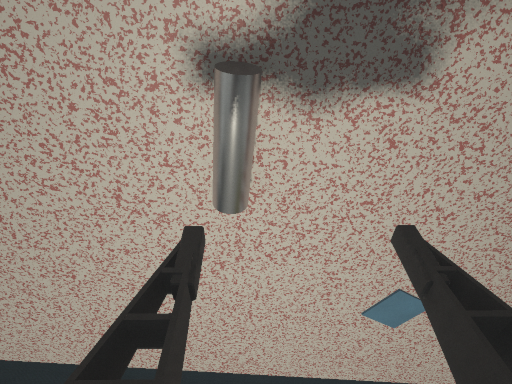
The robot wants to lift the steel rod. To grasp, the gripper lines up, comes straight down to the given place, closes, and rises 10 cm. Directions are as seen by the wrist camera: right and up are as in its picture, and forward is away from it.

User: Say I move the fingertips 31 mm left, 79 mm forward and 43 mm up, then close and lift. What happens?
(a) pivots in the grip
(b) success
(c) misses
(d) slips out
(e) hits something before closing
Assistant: c

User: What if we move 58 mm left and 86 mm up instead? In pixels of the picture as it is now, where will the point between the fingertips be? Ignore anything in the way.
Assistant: (156, 20)

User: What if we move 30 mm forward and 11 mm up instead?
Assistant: (290, 204)

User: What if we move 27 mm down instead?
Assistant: (299, 299)

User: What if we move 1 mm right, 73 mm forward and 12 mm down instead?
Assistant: (285, 236)

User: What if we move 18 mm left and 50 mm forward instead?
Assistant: (255, 221)

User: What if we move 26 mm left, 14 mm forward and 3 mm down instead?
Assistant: (237, 236)

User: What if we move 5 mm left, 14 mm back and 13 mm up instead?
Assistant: (291, 202)

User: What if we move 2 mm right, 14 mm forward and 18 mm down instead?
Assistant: (299, 270)
